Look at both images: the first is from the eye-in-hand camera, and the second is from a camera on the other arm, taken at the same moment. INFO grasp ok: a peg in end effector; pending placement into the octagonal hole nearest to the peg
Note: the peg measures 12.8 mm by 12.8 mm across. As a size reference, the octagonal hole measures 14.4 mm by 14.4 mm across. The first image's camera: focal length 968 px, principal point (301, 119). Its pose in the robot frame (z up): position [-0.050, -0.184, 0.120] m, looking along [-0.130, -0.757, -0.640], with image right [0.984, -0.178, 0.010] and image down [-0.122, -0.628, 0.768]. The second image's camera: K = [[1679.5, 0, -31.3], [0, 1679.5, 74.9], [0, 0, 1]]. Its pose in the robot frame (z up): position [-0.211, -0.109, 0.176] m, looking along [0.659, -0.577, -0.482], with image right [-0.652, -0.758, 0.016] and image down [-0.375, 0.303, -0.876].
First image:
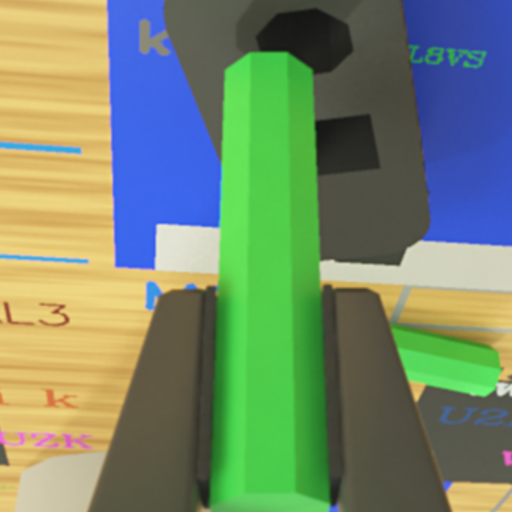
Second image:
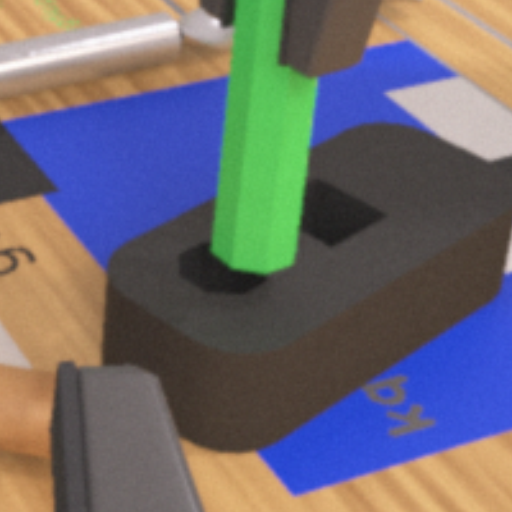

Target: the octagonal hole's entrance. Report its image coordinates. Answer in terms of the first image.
(304, 43)
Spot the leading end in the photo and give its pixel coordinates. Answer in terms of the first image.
(268, 81)
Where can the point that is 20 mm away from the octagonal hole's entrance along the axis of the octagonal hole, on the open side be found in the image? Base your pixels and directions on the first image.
(306, 146)
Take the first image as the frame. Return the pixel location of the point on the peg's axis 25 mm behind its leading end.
(269, 221)
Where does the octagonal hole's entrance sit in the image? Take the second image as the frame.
(222, 267)
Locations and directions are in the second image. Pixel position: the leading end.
(253, 248)
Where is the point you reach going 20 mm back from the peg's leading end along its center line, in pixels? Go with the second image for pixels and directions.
(266, 140)
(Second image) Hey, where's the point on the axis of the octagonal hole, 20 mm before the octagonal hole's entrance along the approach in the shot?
(233, 164)
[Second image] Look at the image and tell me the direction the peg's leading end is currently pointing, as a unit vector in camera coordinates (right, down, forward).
[-0.02, 0.88, 0.47]
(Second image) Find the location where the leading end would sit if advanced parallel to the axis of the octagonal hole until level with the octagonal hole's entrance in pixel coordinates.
(249, 282)
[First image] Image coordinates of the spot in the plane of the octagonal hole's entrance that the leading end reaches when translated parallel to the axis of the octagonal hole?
(269, 49)
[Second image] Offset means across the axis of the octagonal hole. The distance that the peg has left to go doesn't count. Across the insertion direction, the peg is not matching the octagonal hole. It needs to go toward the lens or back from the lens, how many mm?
Back from the lens, 3.2 mm.
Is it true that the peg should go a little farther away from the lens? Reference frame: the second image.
Yes
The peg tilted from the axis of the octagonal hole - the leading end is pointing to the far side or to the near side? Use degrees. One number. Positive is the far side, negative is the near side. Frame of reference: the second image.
-1
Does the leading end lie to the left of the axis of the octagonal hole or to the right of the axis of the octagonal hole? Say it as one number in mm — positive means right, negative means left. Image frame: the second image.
+4.6
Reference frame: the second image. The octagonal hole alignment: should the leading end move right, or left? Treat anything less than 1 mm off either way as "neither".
left
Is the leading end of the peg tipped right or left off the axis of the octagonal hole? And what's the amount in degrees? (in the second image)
0°
